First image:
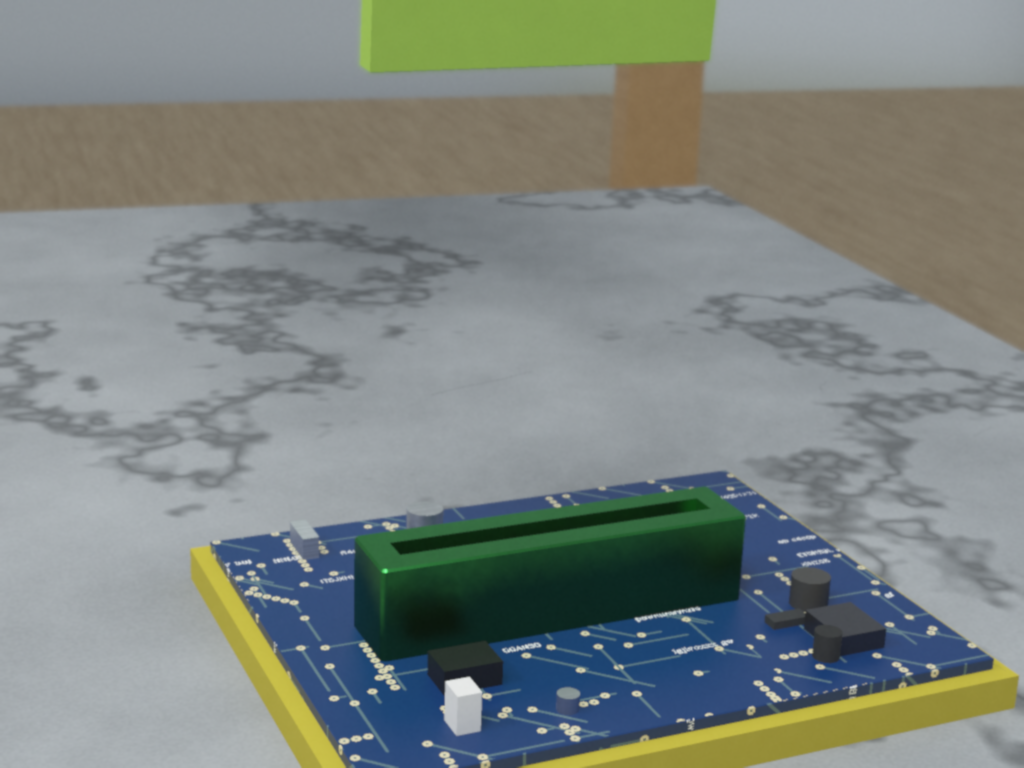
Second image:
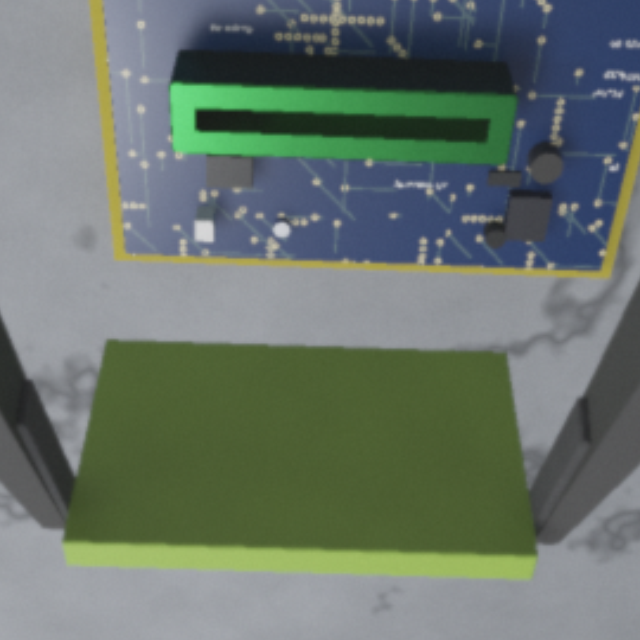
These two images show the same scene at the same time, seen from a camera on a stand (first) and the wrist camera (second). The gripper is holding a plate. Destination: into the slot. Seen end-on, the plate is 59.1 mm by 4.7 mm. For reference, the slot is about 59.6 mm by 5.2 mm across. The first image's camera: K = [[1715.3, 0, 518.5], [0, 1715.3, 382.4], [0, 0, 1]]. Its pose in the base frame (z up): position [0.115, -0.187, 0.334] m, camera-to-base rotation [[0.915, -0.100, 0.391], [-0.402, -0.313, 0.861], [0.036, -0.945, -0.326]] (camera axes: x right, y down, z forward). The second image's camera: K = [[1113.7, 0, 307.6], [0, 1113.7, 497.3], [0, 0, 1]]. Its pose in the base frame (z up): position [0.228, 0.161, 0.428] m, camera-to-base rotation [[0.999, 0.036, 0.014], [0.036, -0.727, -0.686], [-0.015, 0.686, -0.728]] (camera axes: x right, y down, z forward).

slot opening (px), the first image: (555, 525)
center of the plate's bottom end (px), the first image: (541, 63)
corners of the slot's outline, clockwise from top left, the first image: (389, 542), (696, 498), (710, 508), (400, 555)
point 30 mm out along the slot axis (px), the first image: (563, 362)
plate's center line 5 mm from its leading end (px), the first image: (543, 32)
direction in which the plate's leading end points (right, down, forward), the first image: [-0.07, 0.92, 0.39]
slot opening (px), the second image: (341, 125)
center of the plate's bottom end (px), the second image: (306, 356)
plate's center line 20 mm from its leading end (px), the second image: (303, 452)
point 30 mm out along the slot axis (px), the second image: (343, 198)
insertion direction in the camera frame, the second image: [0.01, -0.69, 0.73]
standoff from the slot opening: 80 mm
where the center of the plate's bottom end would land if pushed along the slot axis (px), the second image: (312, 120)
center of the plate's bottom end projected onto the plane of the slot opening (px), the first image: (522, 527)
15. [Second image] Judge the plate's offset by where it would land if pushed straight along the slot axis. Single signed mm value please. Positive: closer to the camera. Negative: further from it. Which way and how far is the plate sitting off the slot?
1
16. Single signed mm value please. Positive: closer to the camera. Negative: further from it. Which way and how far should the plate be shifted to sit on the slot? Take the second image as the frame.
-1
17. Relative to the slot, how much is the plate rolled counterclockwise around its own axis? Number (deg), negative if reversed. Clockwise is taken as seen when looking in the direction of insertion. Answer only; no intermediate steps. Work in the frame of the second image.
0
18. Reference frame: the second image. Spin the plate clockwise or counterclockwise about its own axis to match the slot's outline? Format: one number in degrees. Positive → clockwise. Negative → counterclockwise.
0
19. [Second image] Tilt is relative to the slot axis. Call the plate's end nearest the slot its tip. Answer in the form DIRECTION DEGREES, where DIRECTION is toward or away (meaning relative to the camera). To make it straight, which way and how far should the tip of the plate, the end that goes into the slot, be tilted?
away 4
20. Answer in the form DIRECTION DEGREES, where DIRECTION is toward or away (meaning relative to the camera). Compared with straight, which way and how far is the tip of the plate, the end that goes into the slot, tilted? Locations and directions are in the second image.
toward 4
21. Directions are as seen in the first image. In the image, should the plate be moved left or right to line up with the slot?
Right
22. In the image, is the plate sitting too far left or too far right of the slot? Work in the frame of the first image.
Left
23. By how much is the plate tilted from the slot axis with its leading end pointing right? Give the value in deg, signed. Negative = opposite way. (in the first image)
-2
